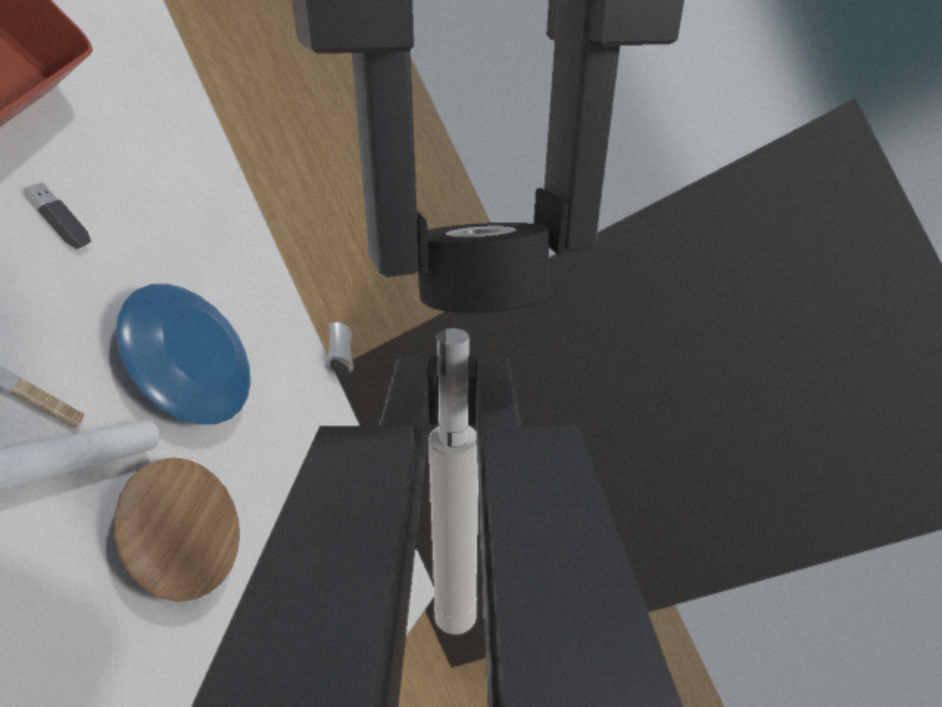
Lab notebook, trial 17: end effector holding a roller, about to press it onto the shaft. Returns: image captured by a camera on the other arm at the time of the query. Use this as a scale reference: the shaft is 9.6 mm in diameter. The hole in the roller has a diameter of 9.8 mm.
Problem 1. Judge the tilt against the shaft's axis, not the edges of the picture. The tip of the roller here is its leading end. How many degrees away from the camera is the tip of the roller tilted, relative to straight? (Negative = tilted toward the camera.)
-12°
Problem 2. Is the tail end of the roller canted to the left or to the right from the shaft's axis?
Left
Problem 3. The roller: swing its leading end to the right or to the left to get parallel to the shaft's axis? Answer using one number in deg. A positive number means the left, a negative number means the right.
4
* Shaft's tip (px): (452, 336)
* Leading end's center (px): (484, 296)
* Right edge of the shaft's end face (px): (468, 336)
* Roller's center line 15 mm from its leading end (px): (481, 243)
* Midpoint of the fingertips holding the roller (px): (484, 254)
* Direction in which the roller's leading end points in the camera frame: [0.06, 0.95, 0.31]
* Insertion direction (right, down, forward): [0.00, 0.86, 0.51]
